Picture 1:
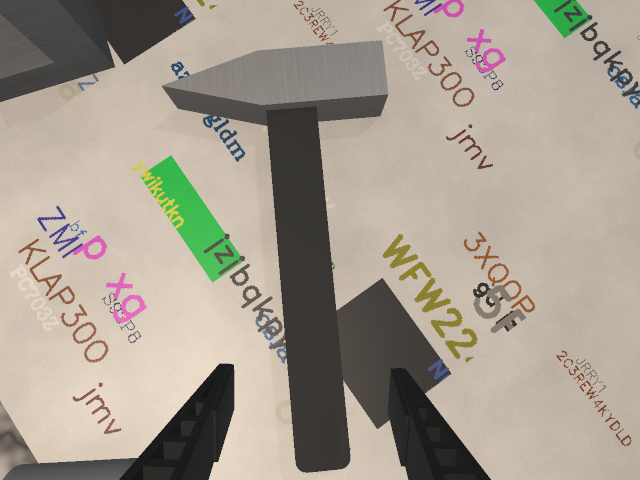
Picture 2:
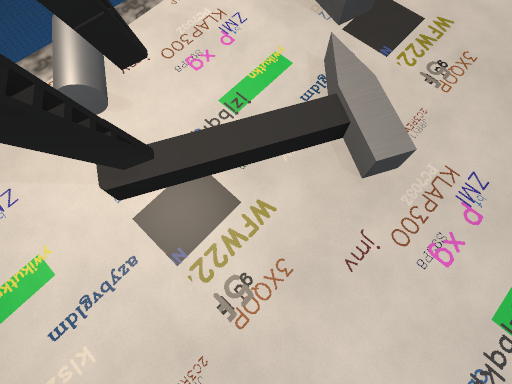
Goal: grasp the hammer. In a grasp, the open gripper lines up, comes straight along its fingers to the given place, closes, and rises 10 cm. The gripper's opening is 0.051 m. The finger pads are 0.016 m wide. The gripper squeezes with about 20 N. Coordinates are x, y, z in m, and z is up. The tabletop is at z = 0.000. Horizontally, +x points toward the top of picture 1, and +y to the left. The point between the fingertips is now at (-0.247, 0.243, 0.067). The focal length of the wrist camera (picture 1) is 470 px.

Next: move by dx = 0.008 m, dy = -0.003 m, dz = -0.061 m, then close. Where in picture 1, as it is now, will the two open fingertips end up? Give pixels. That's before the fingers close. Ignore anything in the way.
(264, 342) and (374, 345)

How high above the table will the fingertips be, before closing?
0.006 m

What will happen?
It swings in the fingers, since they grip too far from its center of mass.

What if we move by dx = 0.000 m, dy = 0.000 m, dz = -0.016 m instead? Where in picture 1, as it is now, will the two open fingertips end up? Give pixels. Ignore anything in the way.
(241, 378) and (382, 381)

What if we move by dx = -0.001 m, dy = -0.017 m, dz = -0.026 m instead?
(289, 376) and (422, 380)

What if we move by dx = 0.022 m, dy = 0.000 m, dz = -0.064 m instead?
(258, 312) and (366, 315)

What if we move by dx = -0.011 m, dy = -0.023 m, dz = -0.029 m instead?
(305, 401) and (436, 404)
